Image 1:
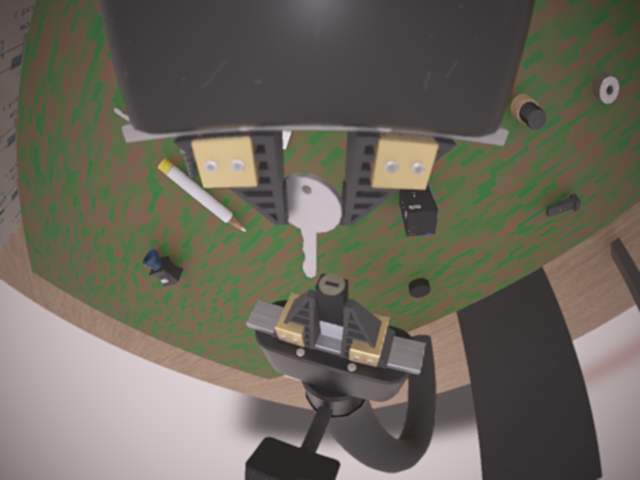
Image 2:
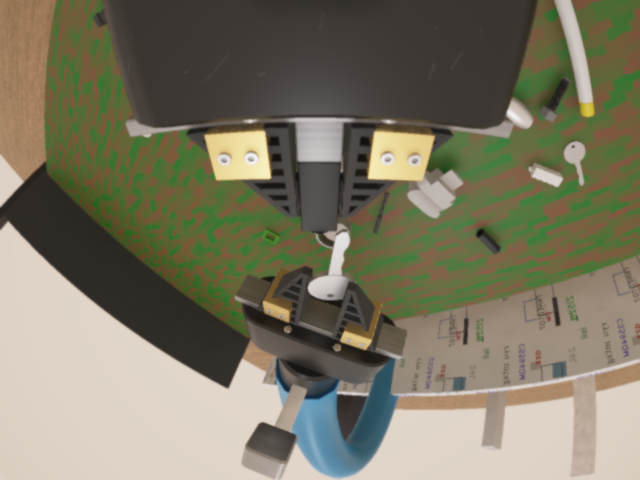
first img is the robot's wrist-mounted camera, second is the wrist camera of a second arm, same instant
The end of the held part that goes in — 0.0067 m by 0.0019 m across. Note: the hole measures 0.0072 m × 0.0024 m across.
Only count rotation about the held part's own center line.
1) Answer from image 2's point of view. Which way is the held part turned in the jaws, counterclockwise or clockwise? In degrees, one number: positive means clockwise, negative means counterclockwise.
-20
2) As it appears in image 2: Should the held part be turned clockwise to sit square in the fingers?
Yes
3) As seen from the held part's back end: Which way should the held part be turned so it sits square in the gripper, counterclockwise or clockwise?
Counterclockwise
